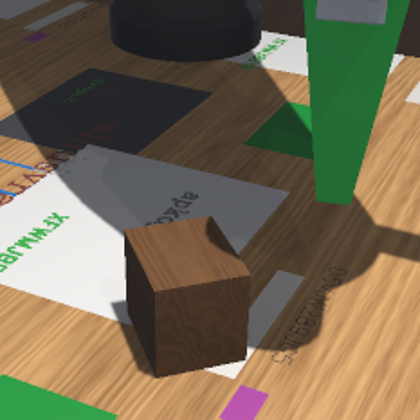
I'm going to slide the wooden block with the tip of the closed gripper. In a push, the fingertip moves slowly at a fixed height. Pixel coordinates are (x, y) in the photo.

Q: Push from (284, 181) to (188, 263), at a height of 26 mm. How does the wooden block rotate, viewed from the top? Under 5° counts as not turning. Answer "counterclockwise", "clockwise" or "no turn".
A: counterclockwise
